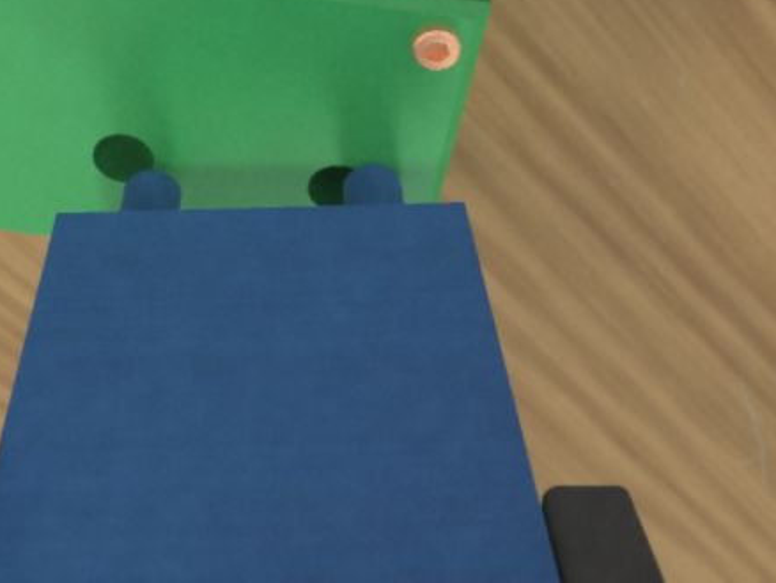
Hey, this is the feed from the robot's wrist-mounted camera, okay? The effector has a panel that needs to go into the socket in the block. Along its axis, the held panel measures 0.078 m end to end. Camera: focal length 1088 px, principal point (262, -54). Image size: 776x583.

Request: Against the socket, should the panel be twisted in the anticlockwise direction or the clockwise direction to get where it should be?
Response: clockwise
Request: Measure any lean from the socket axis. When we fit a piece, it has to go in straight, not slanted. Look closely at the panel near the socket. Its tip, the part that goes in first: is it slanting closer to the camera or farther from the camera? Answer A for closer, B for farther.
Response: B
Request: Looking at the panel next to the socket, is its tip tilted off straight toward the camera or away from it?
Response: Its tip is tilted off away from the camera.
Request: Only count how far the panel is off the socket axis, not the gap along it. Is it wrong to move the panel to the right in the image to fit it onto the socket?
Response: Yes
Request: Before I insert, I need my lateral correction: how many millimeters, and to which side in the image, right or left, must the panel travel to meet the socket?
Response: 4 mm, left
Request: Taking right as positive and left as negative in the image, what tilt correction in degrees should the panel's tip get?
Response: 4°
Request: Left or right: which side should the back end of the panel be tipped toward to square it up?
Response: Left
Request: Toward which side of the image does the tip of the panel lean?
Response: Left
